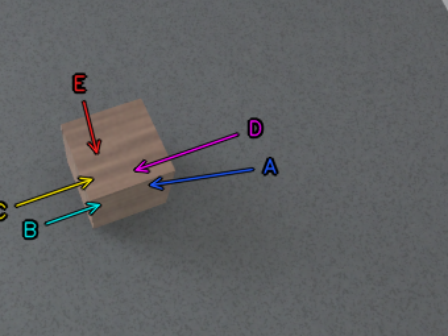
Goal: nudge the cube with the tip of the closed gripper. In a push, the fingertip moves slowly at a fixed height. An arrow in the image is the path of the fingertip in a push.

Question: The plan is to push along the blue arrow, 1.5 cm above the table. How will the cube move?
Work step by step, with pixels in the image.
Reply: The push goes from (252, 169) to (150, 185).
In the image, it goes mostly left.
The center of mass is at (116, 165).
The push's line passes below the center of mass.
Pushing left, below the center of mass, turns it clockwise.
Answer: It slides, and turns clockwise by about 15° (seen from above).
